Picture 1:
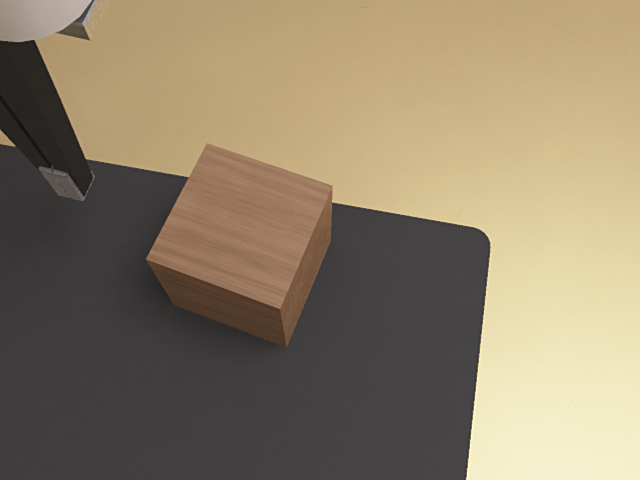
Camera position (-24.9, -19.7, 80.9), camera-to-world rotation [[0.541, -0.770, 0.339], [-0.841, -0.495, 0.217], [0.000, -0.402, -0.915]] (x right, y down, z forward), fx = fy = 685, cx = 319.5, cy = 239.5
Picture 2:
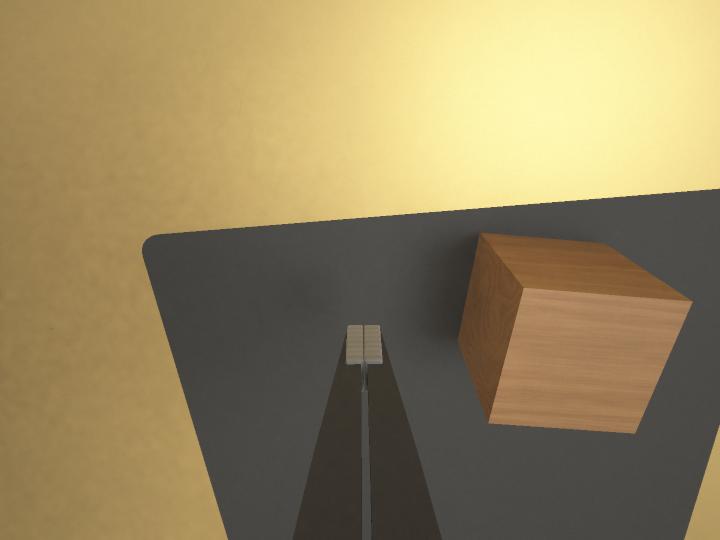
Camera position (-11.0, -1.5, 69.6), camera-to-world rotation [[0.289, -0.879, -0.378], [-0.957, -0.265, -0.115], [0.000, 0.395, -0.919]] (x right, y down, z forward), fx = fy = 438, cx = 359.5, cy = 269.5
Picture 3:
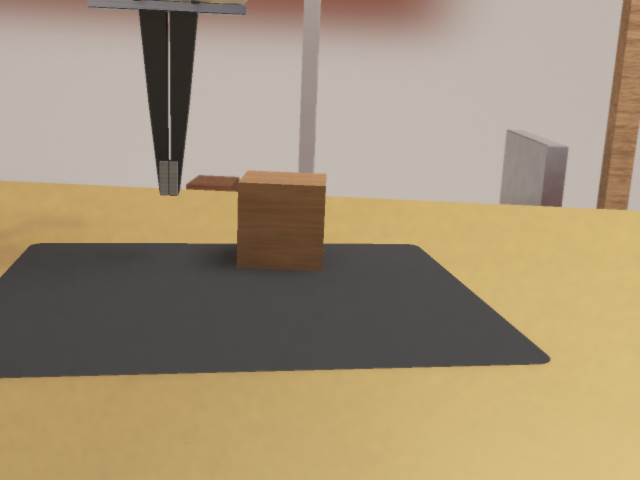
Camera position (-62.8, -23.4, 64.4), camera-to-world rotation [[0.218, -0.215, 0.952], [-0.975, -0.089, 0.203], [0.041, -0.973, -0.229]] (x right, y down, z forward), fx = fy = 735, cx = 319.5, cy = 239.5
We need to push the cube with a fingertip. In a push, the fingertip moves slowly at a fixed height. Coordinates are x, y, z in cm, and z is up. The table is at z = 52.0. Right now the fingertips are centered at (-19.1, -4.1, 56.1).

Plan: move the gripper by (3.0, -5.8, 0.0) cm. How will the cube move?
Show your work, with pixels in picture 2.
The push goes from (363, 339) to (546, 310).
In picture 2, it goes mostly right.
The center of mass is at (551, 325). Projected to the push's height, it's at (566, 344).
The push's line passes above the center of mass.
Pushing right, above the center of mass, turns it clockwise.
Answer: It slides, and turns clockwise by about 20° (seen from above).
